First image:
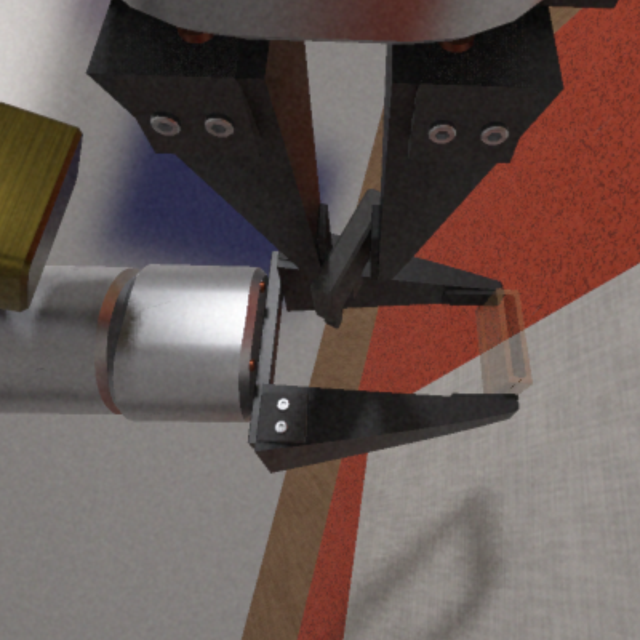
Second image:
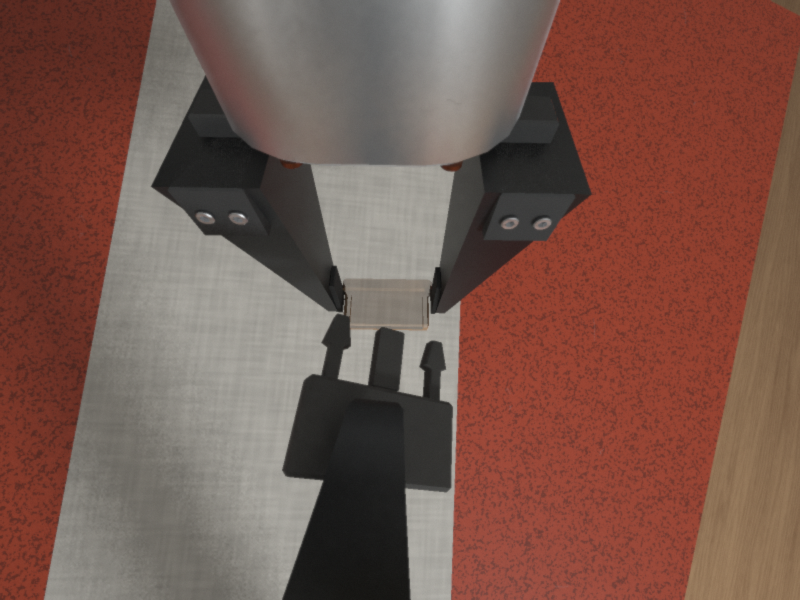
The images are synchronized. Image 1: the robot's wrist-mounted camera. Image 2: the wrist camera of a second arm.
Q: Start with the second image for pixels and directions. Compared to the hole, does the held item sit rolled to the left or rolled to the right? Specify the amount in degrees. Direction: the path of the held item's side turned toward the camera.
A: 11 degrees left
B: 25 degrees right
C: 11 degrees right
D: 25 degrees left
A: B
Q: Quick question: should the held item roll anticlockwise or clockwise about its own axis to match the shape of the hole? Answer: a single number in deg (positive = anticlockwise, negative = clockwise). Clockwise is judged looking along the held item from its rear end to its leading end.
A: 25
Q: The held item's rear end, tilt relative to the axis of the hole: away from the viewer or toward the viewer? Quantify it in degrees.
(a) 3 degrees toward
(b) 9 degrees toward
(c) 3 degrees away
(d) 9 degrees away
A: b
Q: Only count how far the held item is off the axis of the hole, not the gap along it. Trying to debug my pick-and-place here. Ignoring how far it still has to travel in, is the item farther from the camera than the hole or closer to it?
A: Closer
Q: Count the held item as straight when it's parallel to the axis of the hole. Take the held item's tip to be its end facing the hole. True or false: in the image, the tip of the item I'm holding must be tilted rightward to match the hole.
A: False
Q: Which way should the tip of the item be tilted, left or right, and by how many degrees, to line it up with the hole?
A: Left, 5 degrees
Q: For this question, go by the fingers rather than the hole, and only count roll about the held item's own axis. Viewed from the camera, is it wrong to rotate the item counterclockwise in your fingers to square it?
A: No
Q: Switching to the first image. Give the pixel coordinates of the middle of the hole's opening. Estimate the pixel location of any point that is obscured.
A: (514, 334)
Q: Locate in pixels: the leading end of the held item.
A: (353, 289)
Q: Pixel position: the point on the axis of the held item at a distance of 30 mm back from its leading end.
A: (351, 251)
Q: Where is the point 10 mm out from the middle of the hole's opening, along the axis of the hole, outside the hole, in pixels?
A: (524, 324)
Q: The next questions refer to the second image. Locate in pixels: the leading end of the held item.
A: (390, 331)
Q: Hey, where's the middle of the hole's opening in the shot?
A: (386, 327)
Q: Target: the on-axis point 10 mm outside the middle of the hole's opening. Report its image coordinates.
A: (385, 347)
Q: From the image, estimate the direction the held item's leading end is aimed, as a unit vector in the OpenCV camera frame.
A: [0.10, -0.87, 0.48]
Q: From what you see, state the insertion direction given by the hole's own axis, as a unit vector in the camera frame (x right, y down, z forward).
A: [0.01, -0.94, 0.33]
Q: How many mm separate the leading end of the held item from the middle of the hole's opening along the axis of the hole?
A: 19.0 mm
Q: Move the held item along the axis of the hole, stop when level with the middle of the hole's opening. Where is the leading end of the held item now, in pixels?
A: (391, 269)
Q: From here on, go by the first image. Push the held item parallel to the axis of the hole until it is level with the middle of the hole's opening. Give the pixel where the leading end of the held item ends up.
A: (346, 311)
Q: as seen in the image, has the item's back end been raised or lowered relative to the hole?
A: it's been lowered.
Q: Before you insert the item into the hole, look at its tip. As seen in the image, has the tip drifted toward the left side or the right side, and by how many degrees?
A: The right side, 9 degrees
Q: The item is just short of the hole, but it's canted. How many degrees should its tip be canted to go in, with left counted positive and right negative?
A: +9°
